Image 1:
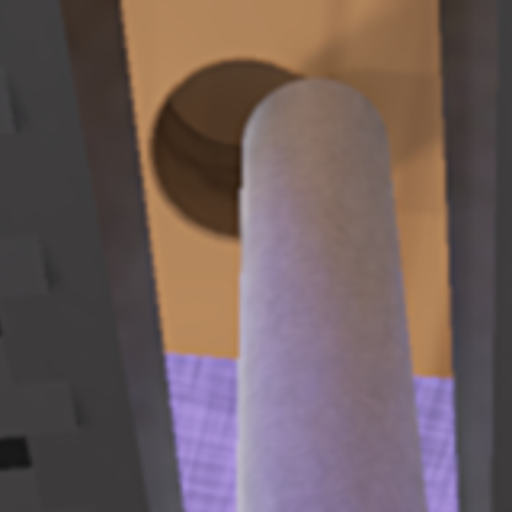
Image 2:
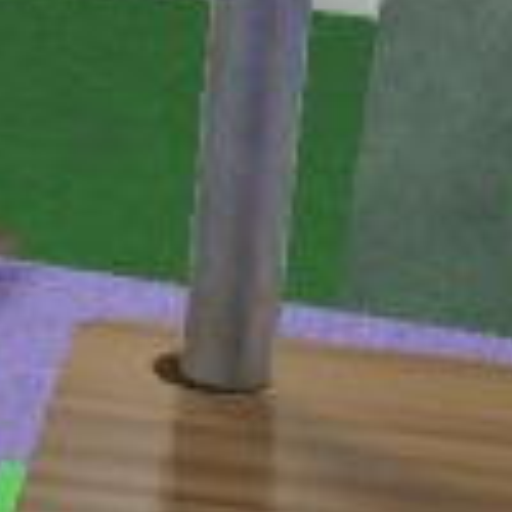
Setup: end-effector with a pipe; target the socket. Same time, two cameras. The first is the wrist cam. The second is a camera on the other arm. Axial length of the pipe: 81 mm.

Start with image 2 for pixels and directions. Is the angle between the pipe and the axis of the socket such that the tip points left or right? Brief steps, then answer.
Tip at (227, 371)
30 mm back along its center line: (253, 88)
If it were straight, that would be at (262, 89)
The difference has a component of 9.0 px left
At about 10.11 px/mm, that's 9.0 / 10.11 = 0.9 mm
Its rear end leans asin(0.9 / 30) = 2° that way, so its tip points right
=> right

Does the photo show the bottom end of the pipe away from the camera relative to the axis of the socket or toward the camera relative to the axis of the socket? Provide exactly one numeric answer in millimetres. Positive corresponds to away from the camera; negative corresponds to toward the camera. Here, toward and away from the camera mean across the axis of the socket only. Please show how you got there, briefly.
Image 2: tip at (227, 371), socket at (211, 371)
Image 1: tip at (315, 149), socket at (245, 153)
Let g be the gap along the axis, d the offset away from image 2's camera, and s the offset to the right in image 2
s ≈ 1.6 mm
In image 2 it looks 0.2 mm out along the axis: 0.94 g + 0.35 d = 0.2
In image 1 it looks 4.8 mm across the axis (right is positive): -0.99 d + 0.1 s = 4.8
Solving: g = 2.0 mm, d = -4.7 mm
=> -4.7

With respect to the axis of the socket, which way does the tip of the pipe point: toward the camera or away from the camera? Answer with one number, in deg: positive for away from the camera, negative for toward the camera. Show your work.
If it were straight, the pipe would be seen about 70° from end-on
It's seen about 71° from end-on
Its rear end leans 71 - 70 = 1° away from the camera, so its tip points toward the camera
=> -1
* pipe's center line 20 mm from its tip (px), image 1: (322, 301)
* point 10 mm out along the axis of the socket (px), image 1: (246, 219)
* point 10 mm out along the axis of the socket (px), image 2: (222, 283)
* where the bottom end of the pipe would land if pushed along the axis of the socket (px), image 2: (225, 388)
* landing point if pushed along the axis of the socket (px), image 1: (314, 137)

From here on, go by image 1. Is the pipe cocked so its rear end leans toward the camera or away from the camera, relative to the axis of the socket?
away

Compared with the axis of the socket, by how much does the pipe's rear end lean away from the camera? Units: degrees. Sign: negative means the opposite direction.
2
